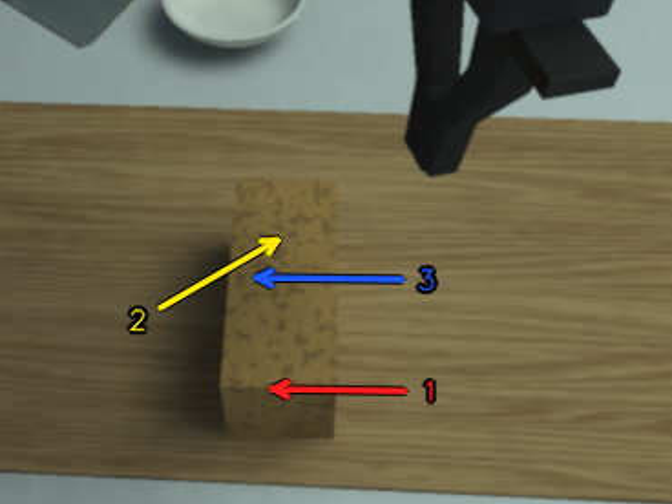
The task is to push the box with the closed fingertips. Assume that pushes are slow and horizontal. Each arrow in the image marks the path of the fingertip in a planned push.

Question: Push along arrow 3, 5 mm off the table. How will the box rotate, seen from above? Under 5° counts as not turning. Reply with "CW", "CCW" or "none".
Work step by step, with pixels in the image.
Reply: The push goes from (401, 279) to (256, 277).
In the image, it goes mostly left.
The center of mass is at (283, 306). Projected to the push's height, it's at (284, 326).
The push's line passes above the center of mass.
Pushing left, above the center of mass, turns it counterclockwise.
Answer: CCW
